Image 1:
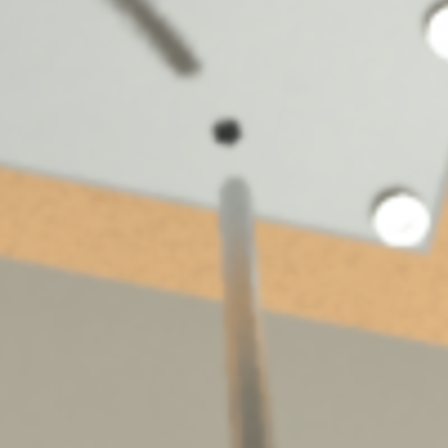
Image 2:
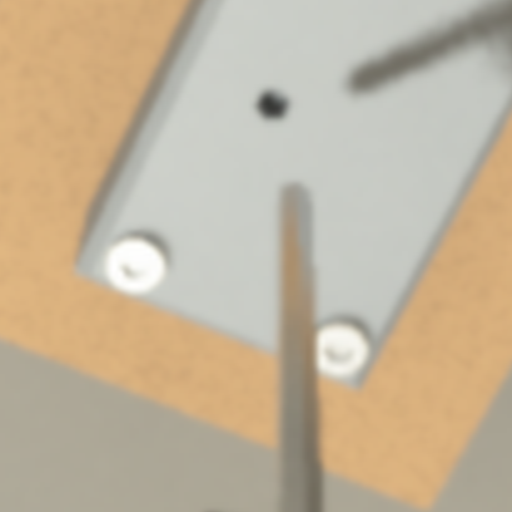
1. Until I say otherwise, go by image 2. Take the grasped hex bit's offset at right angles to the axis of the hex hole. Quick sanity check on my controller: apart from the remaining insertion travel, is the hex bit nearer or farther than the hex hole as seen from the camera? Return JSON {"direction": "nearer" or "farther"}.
{"direction": "farther"}
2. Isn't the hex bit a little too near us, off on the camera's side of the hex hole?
No
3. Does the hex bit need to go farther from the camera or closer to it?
Closer to the camera, by 1 mm.
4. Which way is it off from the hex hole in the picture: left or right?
Right
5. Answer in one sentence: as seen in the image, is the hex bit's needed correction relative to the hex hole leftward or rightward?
Its needed correction is leftward.
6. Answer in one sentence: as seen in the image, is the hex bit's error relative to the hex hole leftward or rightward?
Its error is rightward.
